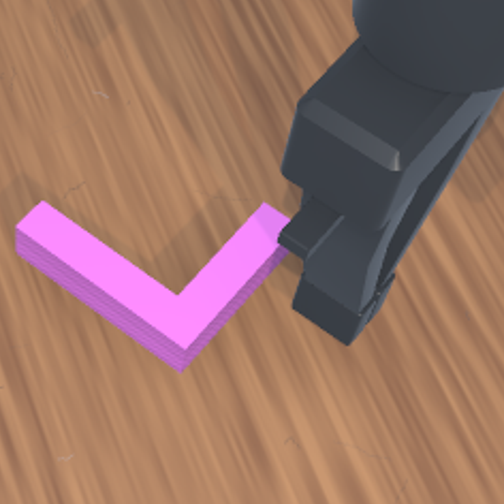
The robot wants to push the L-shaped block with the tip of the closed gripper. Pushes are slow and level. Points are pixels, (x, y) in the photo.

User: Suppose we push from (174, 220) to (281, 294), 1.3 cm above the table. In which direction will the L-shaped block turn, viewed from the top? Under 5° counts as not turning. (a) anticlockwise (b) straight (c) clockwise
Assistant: c
